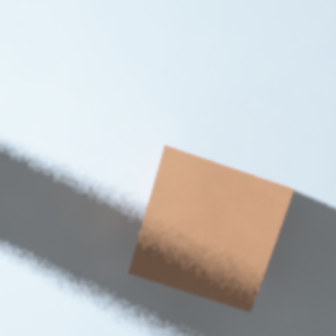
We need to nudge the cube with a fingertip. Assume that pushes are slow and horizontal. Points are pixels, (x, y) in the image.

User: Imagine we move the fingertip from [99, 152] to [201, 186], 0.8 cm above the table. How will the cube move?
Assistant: It slides, and turns clockwise by about 30° (seen from above).

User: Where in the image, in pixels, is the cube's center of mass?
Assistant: [211, 225]
